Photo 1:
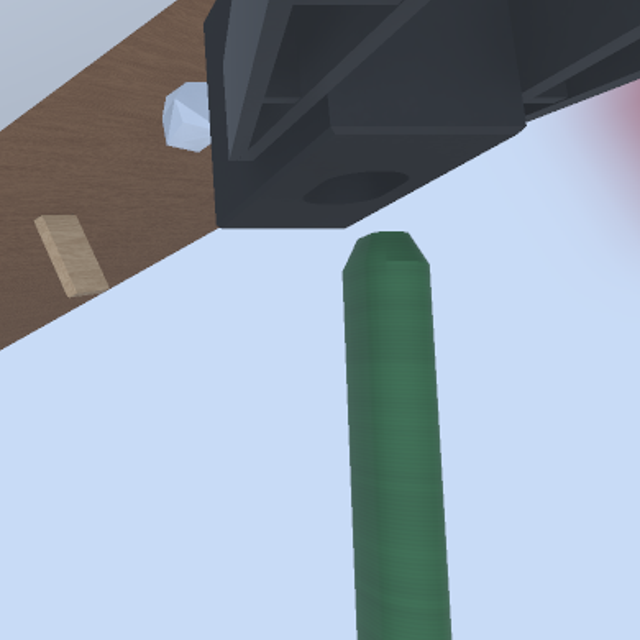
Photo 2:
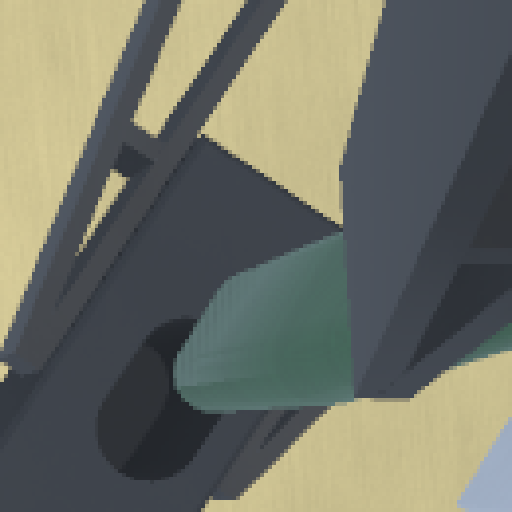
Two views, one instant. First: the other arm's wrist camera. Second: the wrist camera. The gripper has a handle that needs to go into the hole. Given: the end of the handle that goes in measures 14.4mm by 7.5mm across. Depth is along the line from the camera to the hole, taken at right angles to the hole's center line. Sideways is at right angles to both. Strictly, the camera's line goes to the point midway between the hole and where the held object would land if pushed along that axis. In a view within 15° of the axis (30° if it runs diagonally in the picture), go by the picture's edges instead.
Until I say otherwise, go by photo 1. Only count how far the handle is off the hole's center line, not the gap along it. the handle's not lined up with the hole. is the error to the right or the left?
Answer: to the right
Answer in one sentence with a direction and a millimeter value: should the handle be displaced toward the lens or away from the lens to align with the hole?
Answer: It should be displaced 5.9 mm away from the lens.
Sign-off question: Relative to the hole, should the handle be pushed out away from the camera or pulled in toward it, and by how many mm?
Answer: Out away from the camera, 5.9 mm
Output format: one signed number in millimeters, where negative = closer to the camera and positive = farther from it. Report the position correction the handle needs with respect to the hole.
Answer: 5.9
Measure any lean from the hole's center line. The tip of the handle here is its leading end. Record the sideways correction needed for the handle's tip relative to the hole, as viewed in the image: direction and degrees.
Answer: Left, 3°
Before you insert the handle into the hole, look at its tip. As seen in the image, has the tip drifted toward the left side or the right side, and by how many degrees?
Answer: The right side, 3 degrees
